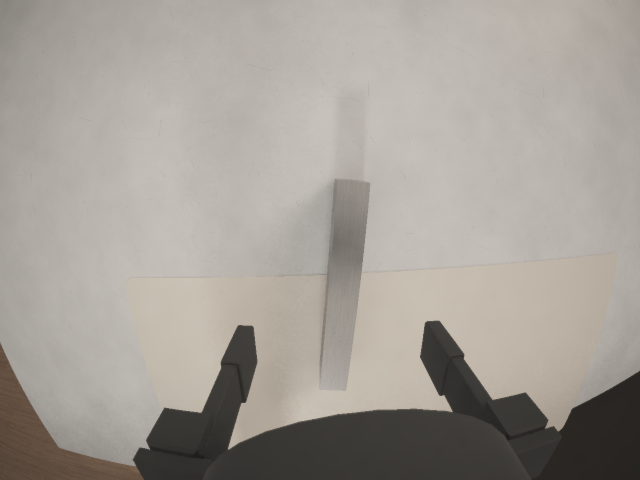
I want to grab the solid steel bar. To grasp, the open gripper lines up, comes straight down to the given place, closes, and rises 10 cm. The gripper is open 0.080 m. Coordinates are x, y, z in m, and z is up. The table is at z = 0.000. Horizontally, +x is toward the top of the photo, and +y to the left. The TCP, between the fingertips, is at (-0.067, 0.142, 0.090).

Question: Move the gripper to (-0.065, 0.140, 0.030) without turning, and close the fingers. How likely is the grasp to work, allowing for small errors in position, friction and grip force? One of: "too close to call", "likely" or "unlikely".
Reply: too close to call

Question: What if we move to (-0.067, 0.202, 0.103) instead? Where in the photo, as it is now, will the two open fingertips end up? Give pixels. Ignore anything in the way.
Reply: (134, 348) and (296, 359)

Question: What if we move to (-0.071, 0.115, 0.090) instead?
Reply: (312, 353) and (469, 343)

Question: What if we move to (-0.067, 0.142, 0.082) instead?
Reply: (259, 336) and (417, 332)
